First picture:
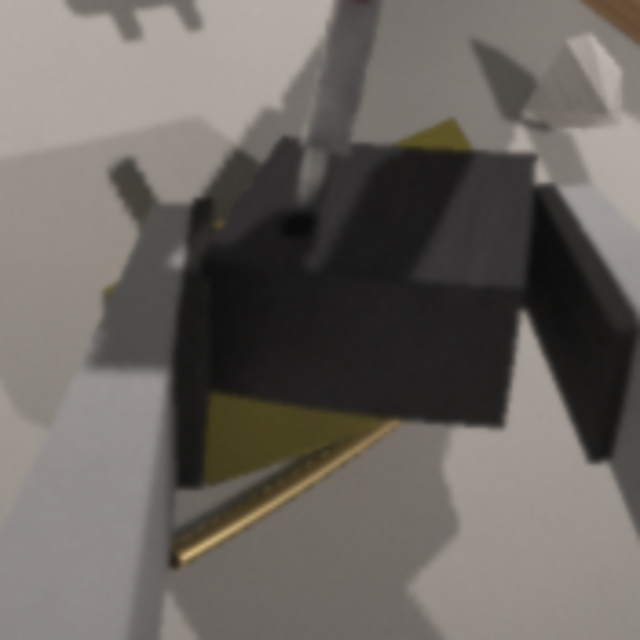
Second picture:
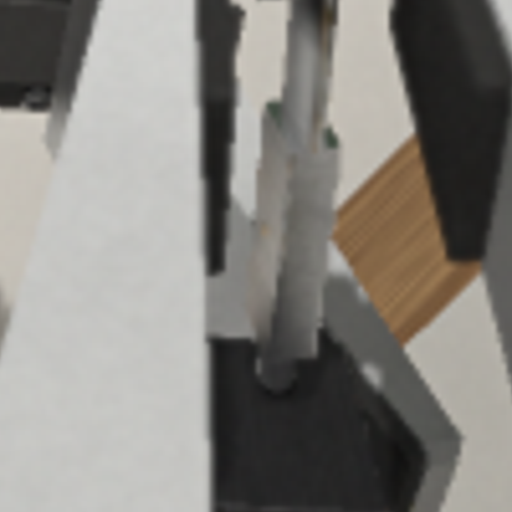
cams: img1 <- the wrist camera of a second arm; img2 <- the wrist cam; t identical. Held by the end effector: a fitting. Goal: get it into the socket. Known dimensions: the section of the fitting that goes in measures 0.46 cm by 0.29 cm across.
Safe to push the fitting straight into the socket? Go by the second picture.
No. Swing the fitting's rear end 5.4° right and 16.1° away from the camera, pivoting on its tip. Turn it 12.3° clockwise, as seen from its rear end. Move the fitting 1.6 mm away from the camera. Then guide it straight in.
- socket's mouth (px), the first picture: [298, 225]
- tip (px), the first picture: [310, 202]
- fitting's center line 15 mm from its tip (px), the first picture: [346, 50]
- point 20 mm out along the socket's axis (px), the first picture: [301, 27]
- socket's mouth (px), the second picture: [276, 382]
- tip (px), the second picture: [274, 374]
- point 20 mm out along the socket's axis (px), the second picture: [327, 195]
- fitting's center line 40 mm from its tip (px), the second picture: [312, 18]
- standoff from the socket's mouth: 1.8 mm
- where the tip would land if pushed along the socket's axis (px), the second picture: [270, 390]
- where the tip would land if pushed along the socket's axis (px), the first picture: [309, 218]

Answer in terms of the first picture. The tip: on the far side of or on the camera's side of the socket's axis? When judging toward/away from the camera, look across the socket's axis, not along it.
far side

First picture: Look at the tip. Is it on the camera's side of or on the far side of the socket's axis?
far side

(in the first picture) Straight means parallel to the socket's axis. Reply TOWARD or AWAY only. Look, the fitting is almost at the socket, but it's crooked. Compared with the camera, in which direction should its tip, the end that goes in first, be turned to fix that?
AWAY

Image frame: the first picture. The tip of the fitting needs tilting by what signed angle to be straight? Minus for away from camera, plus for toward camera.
-12.1°
